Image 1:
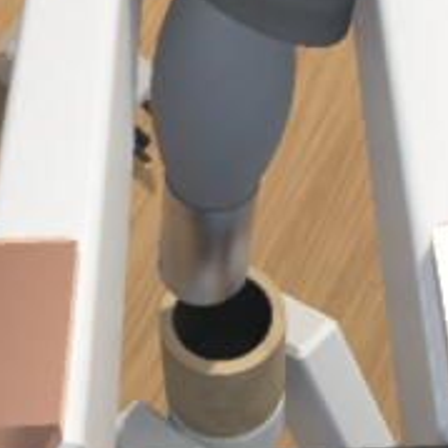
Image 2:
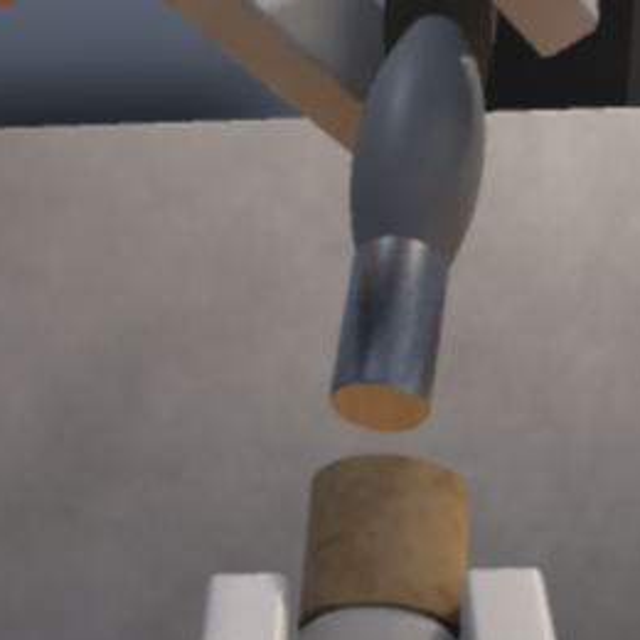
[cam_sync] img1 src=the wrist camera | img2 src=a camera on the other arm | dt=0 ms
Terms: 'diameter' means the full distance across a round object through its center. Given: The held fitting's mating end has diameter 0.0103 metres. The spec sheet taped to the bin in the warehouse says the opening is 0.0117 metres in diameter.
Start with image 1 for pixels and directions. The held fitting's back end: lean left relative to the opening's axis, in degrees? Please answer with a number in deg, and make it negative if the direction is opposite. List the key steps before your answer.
Leading end at (202, 267)
30 mm back along its center line: (222, 84)
If it were straight, that would be at (192, 85)
The difference has a component of 29.8 px right
At about 10.17 px/mm, that's 29.8 / 10.17 = 2.9 mm
Its back end leans asin(2.9 / 30) = 6° that way, so its leading end points left
=> -6
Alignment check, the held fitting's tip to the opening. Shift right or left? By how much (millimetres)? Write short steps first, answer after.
Leading end at (202, 267), opening at (222, 315)
Gap along the axis ≈ 10.1 mm
Pushed straight in, it lands at (205, 318)
Its miss has a component of 17.2 px left
Scale that way ≈ 8.37 px/mm
Offset = 17.2 / 8.37 = 2.1 mm
=> right, 2.1 mm
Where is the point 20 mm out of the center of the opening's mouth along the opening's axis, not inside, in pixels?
(218, 210)
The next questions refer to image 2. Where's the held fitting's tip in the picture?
(378, 408)
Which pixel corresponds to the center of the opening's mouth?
(390, 493)
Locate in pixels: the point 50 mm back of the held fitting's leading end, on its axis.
(441, 14)
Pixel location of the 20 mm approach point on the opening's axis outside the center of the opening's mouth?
(402, 320)
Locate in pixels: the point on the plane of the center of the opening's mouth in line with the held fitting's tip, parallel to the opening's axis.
(372, 497)
